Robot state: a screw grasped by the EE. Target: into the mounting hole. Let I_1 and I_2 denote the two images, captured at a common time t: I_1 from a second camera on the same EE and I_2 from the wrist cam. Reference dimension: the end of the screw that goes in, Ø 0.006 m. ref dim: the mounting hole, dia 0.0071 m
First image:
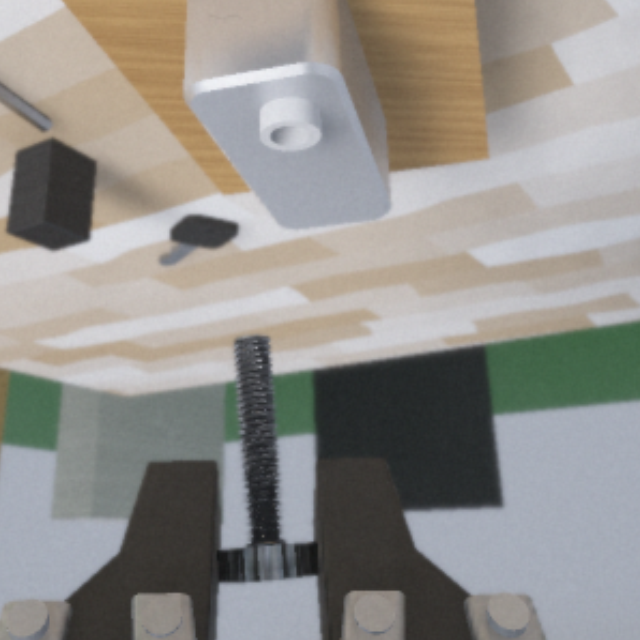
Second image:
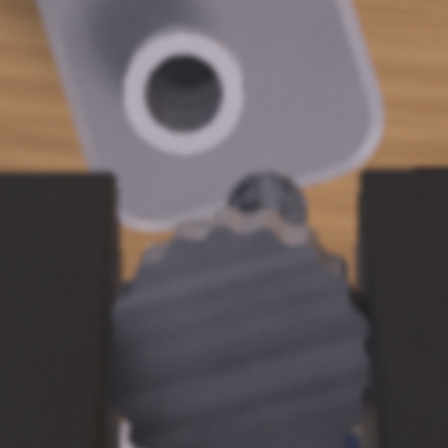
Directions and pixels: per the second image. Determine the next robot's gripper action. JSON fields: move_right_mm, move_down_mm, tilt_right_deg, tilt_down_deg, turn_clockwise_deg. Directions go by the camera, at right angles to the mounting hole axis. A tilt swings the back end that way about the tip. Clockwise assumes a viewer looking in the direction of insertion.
{"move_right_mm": -6.7, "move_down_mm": -1.0, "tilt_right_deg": 4, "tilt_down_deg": 1, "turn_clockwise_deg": 0}
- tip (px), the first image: [251, 338]
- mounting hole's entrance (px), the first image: [290, 136]
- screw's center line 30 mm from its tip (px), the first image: [266, 549]
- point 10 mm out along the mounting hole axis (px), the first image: [291, 188]
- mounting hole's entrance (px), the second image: [183, 93]
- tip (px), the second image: [267, 211]
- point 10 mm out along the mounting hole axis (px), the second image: [181, 118]
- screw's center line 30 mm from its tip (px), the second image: [242, 342]
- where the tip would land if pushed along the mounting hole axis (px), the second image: [259, 104]
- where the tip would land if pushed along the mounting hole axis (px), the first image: [251, 133]
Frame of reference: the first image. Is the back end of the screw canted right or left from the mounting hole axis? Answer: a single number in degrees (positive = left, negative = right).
-4
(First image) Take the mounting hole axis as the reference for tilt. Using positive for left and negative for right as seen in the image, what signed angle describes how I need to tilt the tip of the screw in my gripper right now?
-4°
